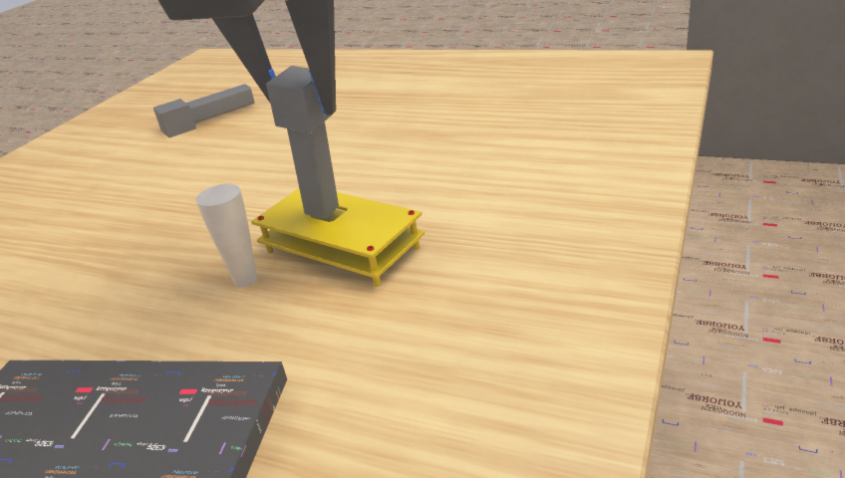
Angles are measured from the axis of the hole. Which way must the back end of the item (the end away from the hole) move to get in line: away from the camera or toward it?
Away from the camera
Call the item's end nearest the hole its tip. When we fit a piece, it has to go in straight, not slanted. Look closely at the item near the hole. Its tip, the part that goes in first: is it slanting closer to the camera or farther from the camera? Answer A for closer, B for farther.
B
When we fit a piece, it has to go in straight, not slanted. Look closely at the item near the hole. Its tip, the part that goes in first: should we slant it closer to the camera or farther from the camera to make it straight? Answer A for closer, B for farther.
A
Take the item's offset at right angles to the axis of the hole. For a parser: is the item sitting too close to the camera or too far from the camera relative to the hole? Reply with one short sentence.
It is too far from the camera.
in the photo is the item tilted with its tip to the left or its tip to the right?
left
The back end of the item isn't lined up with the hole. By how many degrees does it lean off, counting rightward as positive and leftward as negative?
+2°
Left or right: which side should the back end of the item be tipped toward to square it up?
Left
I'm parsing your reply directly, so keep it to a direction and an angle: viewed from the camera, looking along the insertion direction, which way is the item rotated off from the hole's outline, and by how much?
counterclockwise 7°
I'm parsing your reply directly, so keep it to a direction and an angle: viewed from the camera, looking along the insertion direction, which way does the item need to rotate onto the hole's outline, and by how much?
clockwise 7°
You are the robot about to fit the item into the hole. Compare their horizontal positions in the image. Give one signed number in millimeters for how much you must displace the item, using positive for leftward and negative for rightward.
-5.1 mm
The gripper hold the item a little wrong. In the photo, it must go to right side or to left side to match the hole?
Right side
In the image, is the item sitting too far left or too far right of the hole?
Left
